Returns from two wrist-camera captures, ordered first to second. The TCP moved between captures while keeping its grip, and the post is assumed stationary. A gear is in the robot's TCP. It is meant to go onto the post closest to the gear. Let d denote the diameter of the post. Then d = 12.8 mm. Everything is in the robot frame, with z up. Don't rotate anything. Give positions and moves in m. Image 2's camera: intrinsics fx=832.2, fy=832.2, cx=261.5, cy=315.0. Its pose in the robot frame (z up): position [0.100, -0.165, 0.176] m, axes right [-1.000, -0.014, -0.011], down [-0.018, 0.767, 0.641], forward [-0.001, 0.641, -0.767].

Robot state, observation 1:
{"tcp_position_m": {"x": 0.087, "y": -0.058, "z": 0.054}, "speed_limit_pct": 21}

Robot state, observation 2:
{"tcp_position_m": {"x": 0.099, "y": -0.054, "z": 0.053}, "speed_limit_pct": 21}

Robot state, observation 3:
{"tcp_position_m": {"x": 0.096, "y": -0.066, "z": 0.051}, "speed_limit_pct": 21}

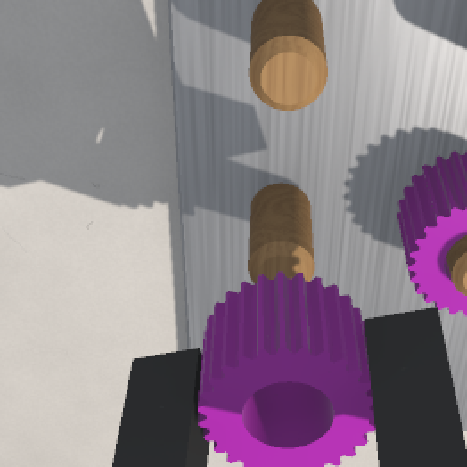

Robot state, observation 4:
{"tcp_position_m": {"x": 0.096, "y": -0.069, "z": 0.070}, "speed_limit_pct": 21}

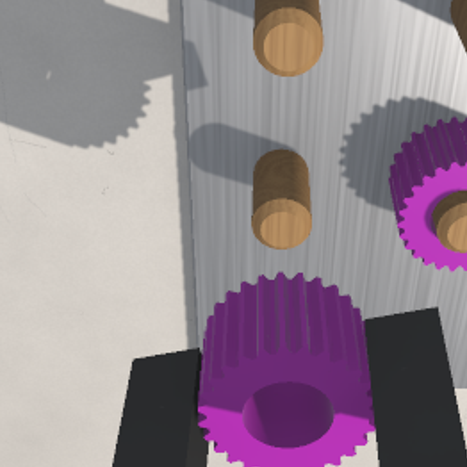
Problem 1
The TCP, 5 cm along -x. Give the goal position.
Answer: {"x": 0.046, "y": -0.069, "z": 0.070}

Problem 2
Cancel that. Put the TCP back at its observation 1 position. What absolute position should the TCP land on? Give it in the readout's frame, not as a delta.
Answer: {"x": 0.087, "y": -0.058, "z": 0.054}

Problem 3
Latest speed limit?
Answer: 21%
